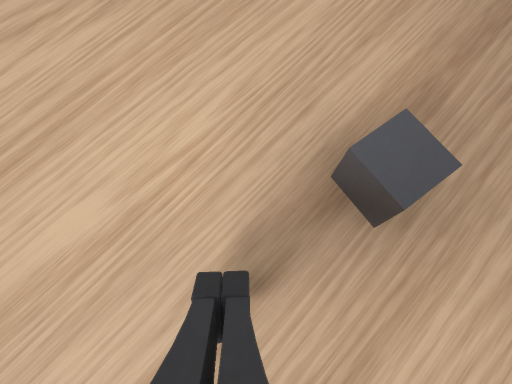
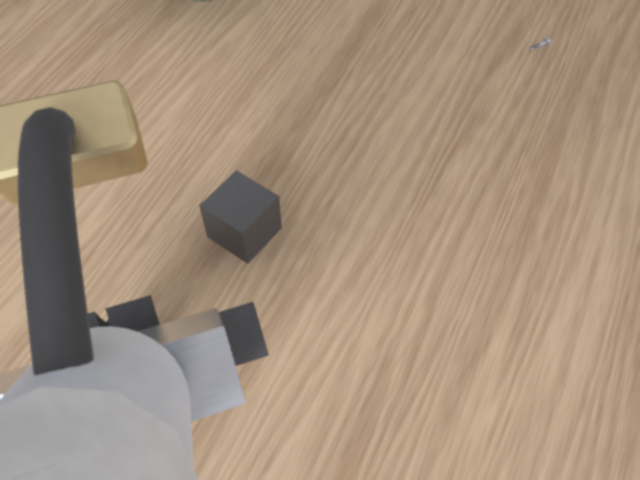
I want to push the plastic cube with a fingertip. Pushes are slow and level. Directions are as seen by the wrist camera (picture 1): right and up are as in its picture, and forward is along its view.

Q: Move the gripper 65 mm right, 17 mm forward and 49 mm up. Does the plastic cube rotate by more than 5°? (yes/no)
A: yes
